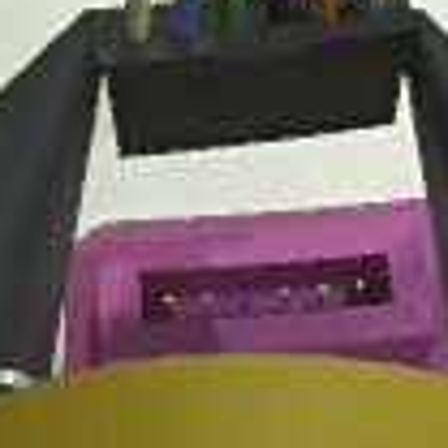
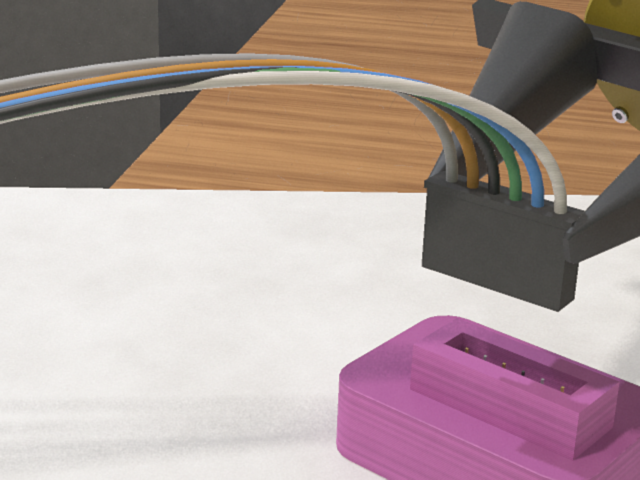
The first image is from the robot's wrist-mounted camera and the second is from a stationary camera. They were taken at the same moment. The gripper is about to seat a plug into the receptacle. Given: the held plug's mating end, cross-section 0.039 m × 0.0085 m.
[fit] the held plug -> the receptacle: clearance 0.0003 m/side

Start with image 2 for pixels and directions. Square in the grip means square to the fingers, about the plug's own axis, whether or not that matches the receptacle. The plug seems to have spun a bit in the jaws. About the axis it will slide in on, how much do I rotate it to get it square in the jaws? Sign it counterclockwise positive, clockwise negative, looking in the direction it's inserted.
-8°
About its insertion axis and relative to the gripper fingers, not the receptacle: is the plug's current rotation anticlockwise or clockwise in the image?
anticlockwise
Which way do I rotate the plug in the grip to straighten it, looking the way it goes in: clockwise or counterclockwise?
clockwise
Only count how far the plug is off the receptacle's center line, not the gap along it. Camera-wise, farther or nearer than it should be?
Nearer
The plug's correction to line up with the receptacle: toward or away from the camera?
Away
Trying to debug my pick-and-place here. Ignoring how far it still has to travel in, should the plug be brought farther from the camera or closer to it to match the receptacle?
Farther
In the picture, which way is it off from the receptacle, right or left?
left
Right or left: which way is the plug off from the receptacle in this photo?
It's off to the left.
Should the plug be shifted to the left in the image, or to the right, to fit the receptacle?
It should be shifted to the right.
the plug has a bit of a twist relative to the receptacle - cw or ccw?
ccw
